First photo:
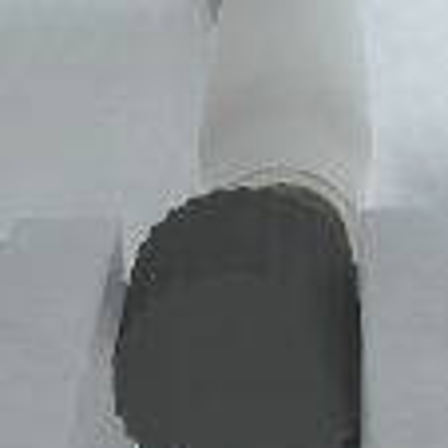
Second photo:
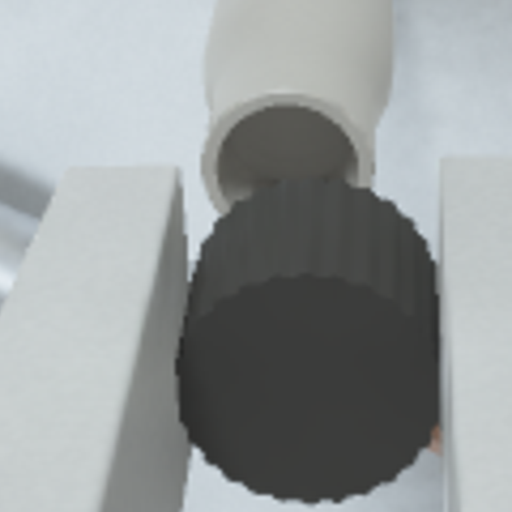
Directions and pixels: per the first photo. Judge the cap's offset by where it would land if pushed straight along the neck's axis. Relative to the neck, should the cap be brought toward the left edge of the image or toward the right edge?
It should be brought toward the right edge.
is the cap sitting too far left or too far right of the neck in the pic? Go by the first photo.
too far left
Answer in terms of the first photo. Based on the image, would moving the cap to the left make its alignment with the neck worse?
Yes
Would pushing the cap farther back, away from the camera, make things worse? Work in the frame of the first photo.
No
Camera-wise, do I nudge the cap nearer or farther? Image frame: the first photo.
farther
